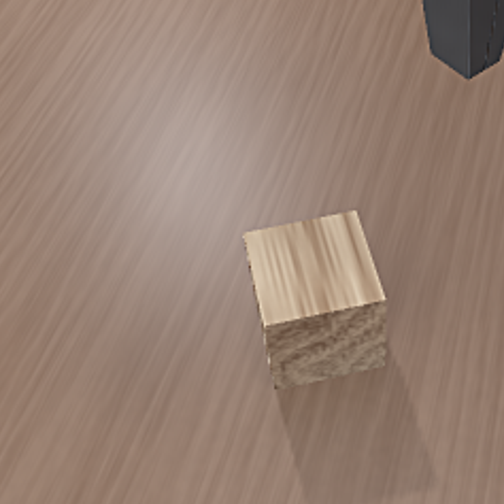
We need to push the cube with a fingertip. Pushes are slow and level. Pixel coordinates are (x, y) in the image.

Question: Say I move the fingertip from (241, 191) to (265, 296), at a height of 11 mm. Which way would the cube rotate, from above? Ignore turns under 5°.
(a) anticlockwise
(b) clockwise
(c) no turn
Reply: a
